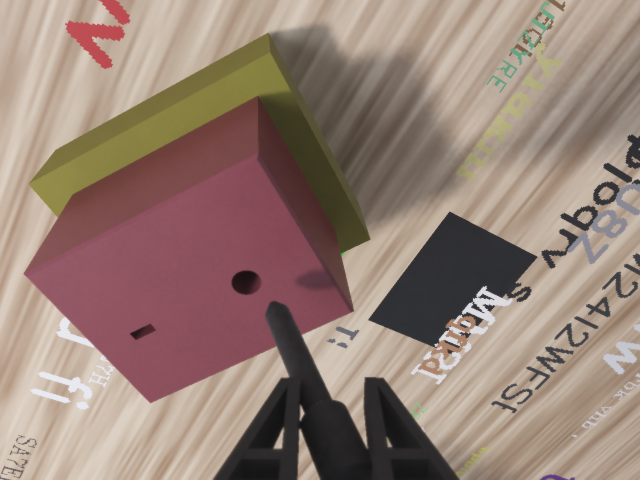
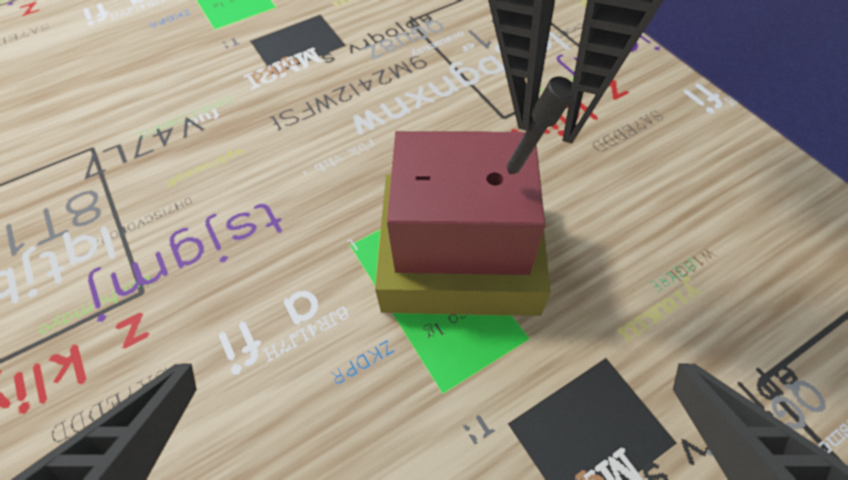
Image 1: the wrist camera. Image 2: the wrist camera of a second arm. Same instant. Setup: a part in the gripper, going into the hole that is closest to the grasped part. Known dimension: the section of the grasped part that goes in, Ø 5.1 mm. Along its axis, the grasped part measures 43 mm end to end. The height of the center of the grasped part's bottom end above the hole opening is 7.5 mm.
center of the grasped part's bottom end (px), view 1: (273,305)
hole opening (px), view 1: (246,282)
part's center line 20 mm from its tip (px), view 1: (303,373)
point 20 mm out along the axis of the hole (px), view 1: (244,346)
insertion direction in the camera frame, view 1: [-0.09, -0.51, 0.85]
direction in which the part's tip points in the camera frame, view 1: [-0.33, -0.49, 0.81]
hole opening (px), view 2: (494,178)
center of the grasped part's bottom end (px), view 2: (510,172)
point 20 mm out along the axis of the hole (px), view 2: (500,140)
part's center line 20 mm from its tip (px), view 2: (531,137)
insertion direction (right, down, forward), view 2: [0.03, 0.53, 0.85]
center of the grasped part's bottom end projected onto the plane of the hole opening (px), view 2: (508,185)
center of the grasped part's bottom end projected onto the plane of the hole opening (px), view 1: (272,283)

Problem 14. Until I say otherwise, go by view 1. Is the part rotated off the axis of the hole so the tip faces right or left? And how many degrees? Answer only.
14 deg left

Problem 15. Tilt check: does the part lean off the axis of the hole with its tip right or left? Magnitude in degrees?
14 deg left

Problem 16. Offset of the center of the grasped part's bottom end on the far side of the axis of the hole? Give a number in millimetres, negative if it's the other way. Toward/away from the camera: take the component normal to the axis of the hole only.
+0.3

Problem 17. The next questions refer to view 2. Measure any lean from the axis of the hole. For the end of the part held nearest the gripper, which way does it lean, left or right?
right

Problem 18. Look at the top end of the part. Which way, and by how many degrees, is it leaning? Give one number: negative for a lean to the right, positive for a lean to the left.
-13°
